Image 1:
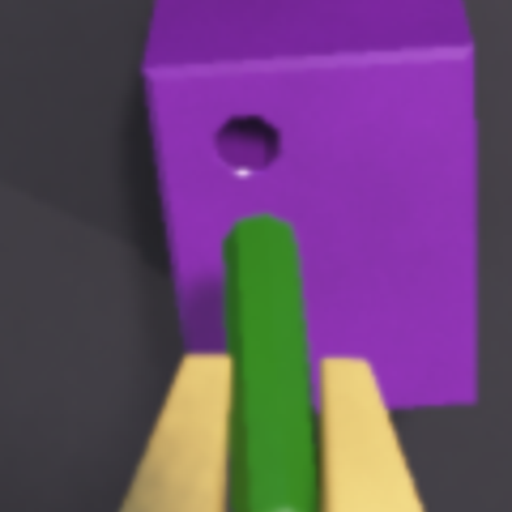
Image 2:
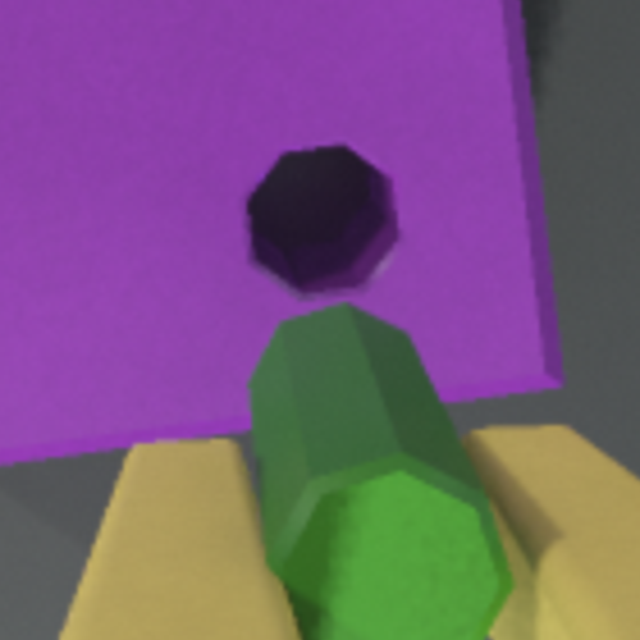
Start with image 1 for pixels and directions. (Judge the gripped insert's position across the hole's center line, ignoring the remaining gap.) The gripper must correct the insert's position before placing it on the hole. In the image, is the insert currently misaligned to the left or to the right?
To the right
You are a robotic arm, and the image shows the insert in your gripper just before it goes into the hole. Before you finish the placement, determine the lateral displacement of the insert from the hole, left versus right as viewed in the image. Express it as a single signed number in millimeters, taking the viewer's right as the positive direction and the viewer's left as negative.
+2 mm
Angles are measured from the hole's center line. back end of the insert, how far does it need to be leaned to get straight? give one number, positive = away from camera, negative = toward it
-4°
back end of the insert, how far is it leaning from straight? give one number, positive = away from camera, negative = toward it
+4°
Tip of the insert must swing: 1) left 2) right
2
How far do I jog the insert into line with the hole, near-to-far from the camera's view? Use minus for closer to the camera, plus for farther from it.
+4 mm
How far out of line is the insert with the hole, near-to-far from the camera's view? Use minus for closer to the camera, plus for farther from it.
-4 mm
